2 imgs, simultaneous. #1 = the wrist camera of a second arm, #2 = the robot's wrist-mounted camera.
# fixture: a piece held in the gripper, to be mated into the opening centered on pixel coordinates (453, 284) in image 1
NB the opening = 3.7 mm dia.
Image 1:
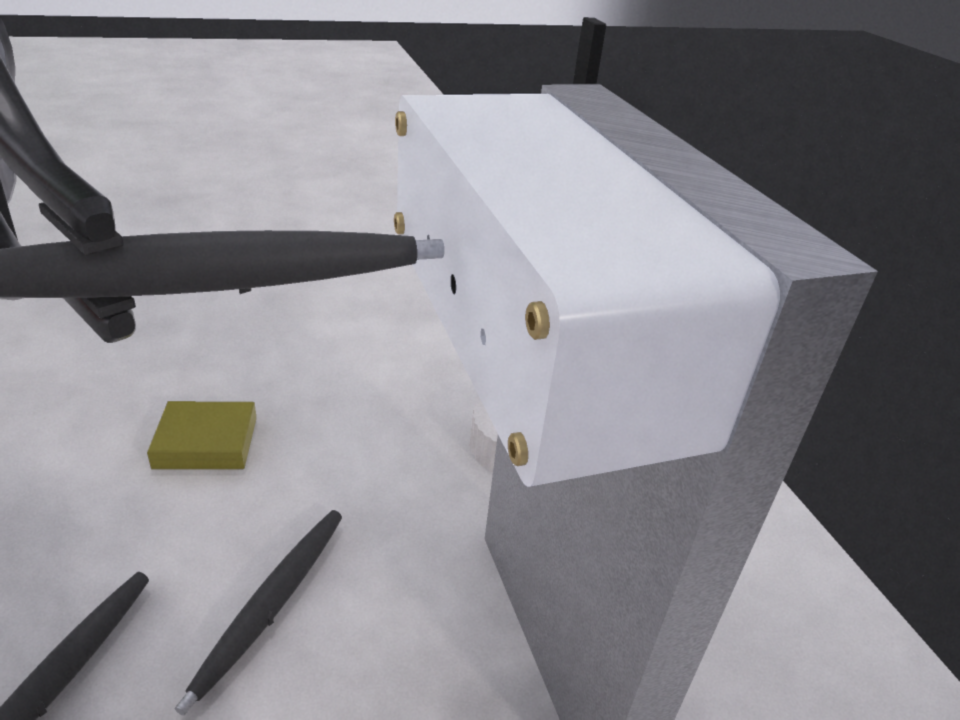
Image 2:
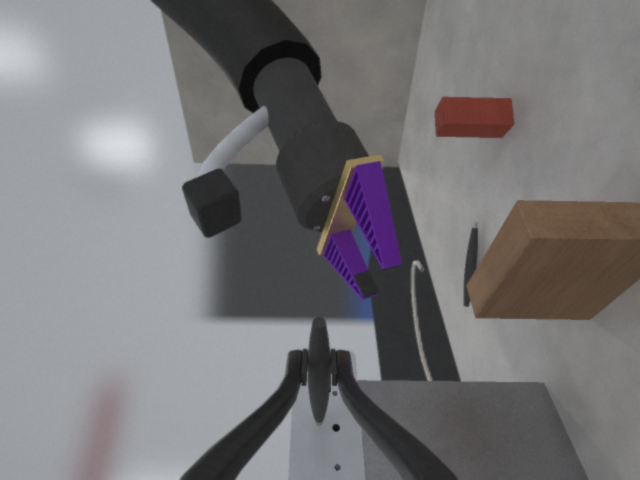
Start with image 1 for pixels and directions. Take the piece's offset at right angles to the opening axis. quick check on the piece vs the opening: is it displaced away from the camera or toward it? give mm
toward the camera, 5 mm
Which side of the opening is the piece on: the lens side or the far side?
the lens side
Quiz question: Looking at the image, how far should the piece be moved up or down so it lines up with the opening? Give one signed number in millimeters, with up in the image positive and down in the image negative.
-7 mm
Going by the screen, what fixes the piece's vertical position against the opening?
Bring it lower
